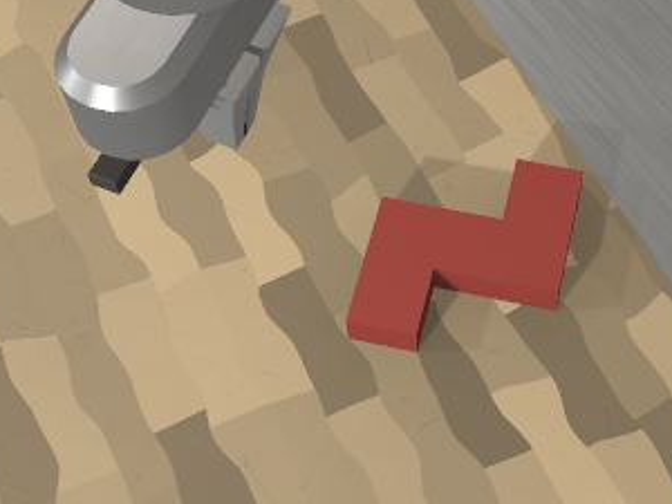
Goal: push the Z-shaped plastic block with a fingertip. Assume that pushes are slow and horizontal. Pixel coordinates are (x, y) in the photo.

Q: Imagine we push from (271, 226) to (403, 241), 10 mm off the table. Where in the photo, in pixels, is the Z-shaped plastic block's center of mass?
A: (468, 253)

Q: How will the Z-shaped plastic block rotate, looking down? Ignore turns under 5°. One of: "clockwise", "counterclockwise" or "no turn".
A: no turn
